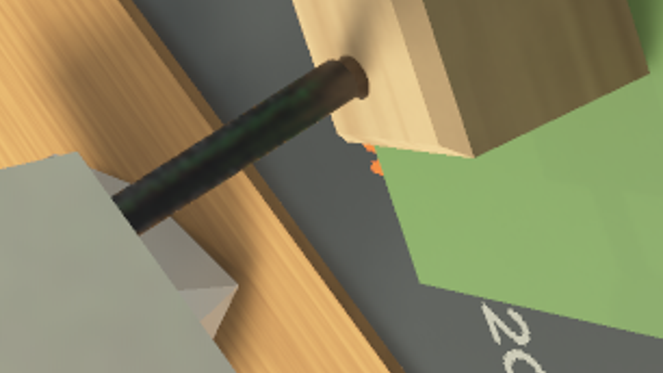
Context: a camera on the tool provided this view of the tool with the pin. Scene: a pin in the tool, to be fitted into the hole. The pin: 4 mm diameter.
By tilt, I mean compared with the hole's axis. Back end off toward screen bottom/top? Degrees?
Toward screen bottom, 7°
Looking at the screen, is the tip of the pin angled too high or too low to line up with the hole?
Too high
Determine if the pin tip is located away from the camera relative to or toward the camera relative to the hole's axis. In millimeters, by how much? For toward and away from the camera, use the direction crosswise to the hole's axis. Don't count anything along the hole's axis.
0 mm
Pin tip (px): [340, 79]
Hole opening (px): [353, 77]
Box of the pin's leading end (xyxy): [324, 59, 358, 99]
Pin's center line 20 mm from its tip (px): [162, 192]
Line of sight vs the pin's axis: 60°
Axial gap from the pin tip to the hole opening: 1 mm
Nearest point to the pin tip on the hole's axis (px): [339, 83]
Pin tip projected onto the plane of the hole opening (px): [354, 73]
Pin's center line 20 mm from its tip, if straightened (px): [148, 168]
